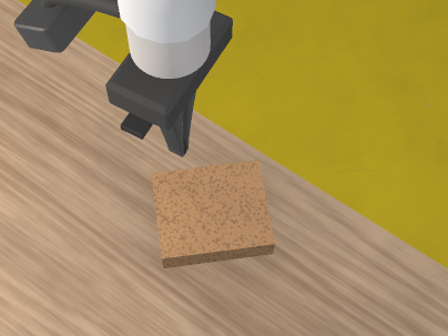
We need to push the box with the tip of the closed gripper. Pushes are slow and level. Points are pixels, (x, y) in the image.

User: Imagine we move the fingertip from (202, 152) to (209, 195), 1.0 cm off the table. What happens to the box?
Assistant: It slides along with almost no turn.
